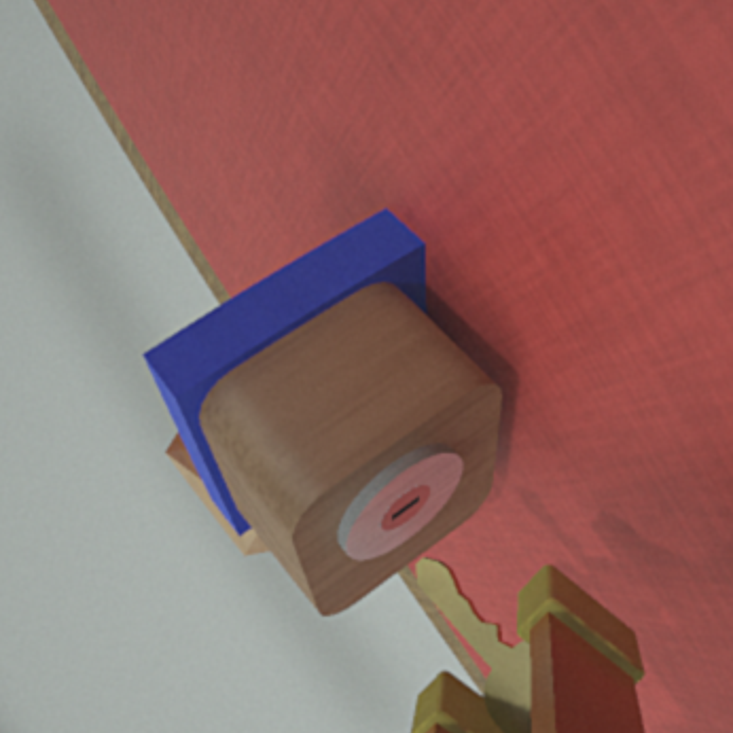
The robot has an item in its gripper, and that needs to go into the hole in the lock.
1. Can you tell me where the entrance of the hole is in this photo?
[405, 507]
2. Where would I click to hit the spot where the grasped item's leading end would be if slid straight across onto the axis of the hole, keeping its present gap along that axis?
[439, 546]
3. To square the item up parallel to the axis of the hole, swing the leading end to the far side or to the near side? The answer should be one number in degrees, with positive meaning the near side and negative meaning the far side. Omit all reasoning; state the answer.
0
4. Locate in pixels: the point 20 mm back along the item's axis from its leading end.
[486, 634]
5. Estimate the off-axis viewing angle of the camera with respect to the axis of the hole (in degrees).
68
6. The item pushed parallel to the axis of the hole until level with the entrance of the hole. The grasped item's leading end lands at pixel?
[387, 522]
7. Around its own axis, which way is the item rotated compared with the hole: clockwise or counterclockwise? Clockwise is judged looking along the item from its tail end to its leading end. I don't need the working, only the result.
counterclockwise
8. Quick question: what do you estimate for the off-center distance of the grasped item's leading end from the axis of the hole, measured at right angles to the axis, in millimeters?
4.7
